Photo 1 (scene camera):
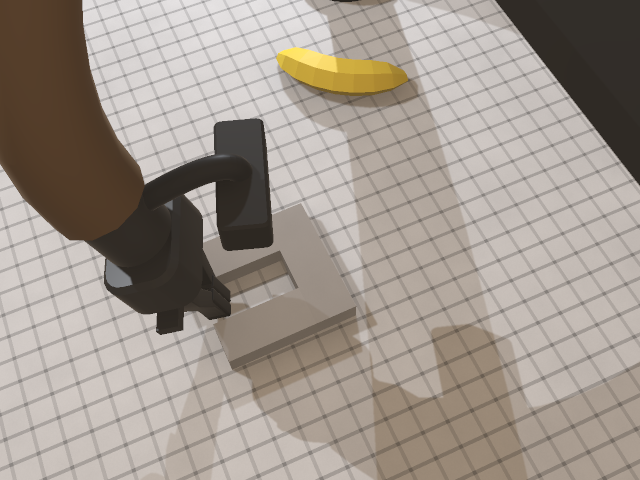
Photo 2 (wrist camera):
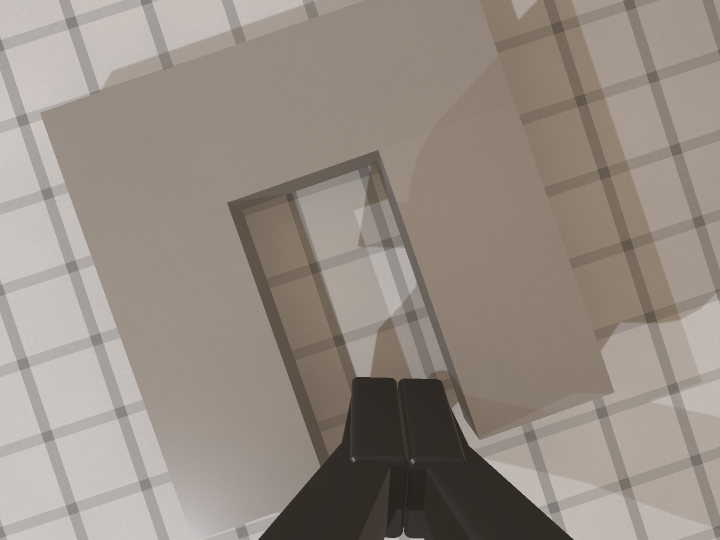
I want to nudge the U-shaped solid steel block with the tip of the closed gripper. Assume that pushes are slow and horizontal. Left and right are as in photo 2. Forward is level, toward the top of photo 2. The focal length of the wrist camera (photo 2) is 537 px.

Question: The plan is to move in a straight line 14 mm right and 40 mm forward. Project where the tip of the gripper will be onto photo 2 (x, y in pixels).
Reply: (462, 219)

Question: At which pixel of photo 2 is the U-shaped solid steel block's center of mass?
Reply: (324, 234)

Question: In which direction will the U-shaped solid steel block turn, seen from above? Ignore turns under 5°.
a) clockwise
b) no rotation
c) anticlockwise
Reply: c
